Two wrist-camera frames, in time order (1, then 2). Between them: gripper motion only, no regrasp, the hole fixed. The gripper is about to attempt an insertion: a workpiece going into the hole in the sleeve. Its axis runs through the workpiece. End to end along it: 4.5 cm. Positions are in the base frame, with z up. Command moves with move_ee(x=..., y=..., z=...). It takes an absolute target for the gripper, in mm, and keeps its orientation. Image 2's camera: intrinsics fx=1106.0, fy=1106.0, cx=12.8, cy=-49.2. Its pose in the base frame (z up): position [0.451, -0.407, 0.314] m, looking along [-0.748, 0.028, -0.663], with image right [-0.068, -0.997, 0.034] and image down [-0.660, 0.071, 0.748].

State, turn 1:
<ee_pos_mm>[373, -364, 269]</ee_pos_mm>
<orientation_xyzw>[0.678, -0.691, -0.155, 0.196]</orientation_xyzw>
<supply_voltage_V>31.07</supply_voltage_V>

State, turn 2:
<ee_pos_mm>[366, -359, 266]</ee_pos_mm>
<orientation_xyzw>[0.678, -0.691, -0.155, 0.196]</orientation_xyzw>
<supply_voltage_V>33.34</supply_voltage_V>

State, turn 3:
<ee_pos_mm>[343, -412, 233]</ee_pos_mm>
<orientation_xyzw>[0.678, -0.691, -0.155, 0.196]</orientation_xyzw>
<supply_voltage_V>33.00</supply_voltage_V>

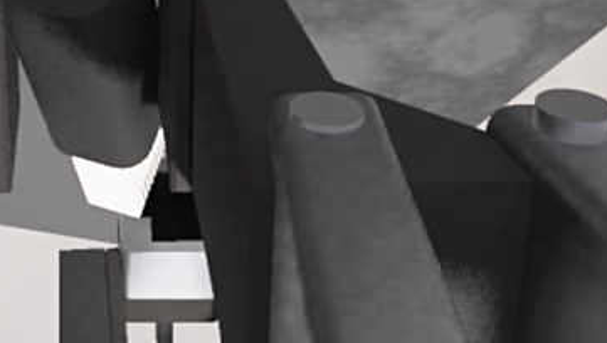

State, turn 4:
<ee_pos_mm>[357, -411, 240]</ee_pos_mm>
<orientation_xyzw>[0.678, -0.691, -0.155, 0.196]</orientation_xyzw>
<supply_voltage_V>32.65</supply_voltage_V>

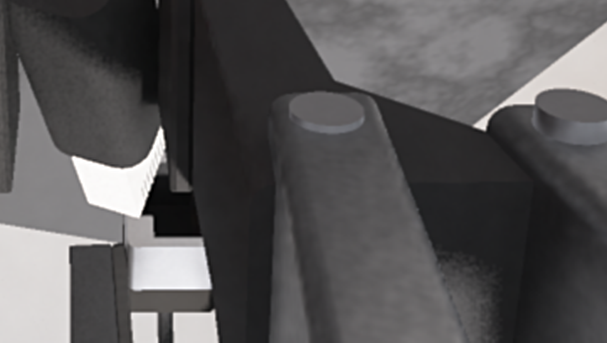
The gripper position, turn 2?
[366, -359, 266]
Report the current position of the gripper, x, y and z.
[357, -411, 240]
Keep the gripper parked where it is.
move_ee(x=357, y=-411, z=240)
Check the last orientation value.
[0.678, -0.691, -0.155, 0.196]
